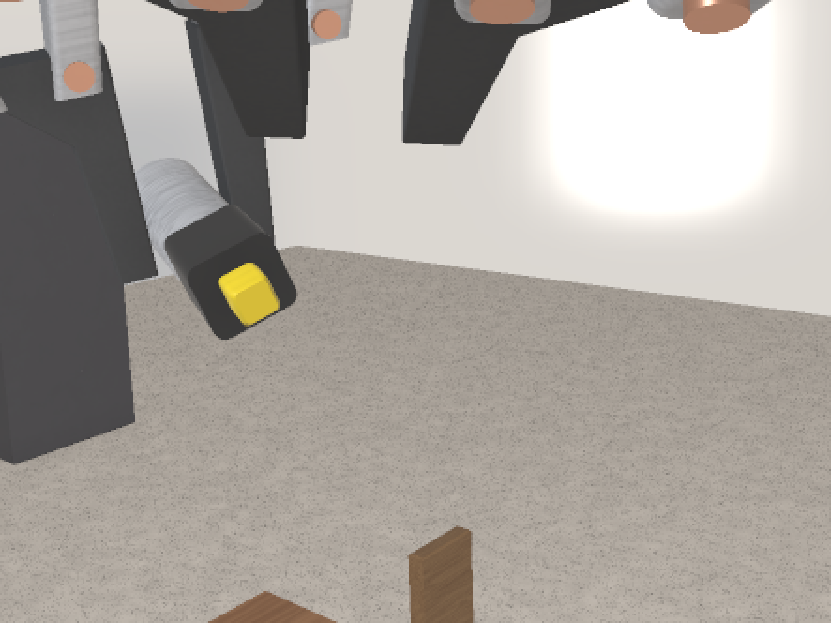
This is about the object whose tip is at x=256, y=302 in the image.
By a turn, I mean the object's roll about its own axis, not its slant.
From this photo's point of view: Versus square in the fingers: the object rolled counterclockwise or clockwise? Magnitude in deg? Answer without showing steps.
Counterclockwise, 14 degrees
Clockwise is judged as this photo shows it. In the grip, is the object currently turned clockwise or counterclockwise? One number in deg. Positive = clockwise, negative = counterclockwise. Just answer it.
-14
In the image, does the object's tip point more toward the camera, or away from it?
Toward
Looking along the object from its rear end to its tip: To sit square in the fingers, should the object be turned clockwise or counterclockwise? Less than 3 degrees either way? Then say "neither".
Counterclockwise
